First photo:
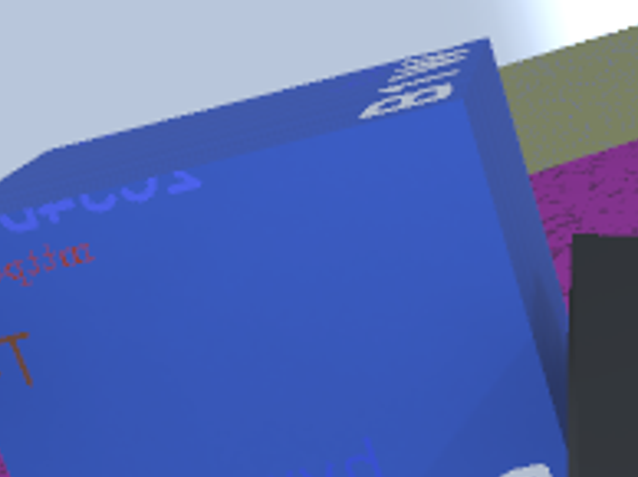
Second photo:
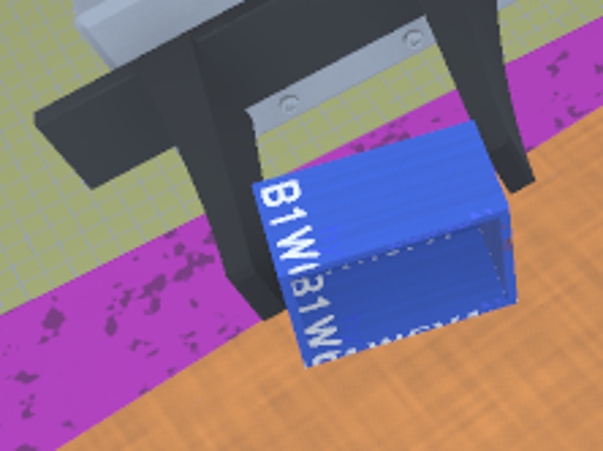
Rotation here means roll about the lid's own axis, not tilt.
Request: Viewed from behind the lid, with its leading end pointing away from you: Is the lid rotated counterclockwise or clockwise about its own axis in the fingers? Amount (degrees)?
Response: counterclockwise, 16°
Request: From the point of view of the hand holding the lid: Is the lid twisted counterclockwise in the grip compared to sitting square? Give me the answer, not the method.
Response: yes
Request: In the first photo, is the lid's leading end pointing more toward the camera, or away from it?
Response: away
